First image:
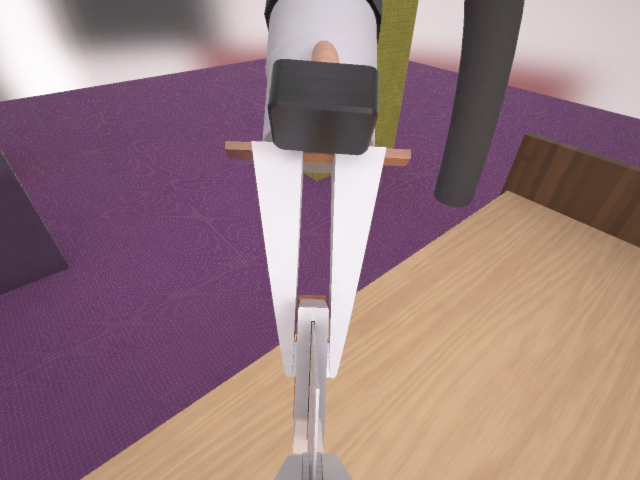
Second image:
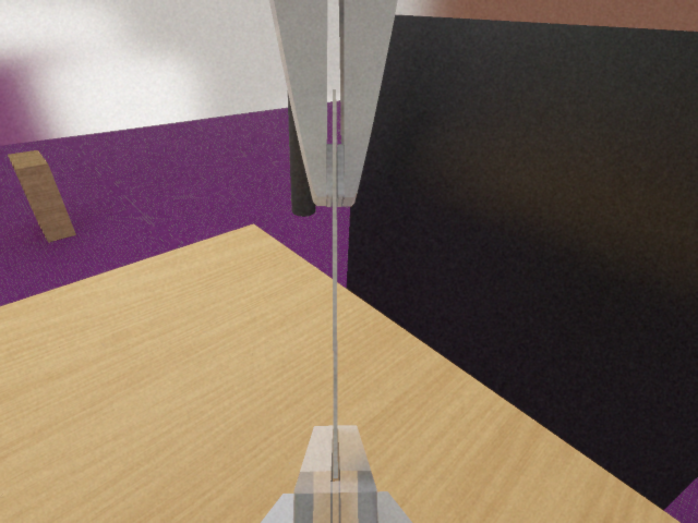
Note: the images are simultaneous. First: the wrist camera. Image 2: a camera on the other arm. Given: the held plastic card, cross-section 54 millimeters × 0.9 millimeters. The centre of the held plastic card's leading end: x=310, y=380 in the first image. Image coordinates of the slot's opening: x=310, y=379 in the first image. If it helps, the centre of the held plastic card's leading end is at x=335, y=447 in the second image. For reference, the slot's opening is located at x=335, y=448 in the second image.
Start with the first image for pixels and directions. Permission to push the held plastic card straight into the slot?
Yes. It's lined up and straight, so guide it straight in.
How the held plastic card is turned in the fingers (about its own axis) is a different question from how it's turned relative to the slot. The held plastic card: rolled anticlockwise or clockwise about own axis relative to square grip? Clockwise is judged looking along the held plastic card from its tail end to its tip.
clockwise
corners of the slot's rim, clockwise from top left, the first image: x=311, y=322, x=315, y=322, x=310, y=438, x=306, y=438
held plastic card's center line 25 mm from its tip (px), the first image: x=311, y=401
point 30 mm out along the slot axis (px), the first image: x=311, y=406
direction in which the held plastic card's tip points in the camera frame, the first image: [-0.03, 0.05, 1.00]
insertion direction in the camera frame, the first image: [-0.03, 0.05, 1.00]
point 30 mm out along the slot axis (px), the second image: x=335, y=330
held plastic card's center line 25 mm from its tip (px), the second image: x=335, y=347
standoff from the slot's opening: 0 mm
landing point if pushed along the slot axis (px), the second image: x=335, y=448
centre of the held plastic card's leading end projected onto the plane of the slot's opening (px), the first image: x=310, y=379
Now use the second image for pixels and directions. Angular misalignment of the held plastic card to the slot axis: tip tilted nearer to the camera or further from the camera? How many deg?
0.1° nearer
